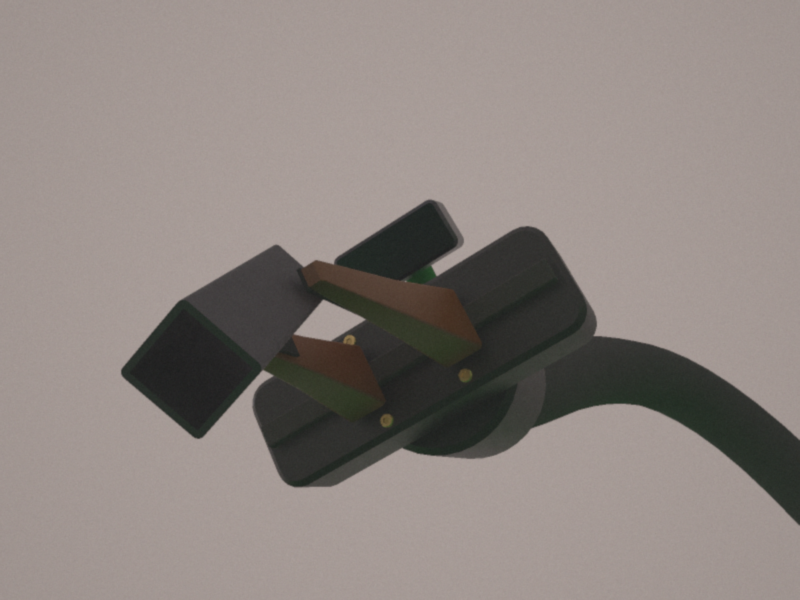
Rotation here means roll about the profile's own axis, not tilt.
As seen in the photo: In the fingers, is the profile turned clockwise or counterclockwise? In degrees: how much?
counterclockwise, 16°
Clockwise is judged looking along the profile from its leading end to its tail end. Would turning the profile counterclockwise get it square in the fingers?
no
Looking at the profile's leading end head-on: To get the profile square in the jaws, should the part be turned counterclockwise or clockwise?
clockwise
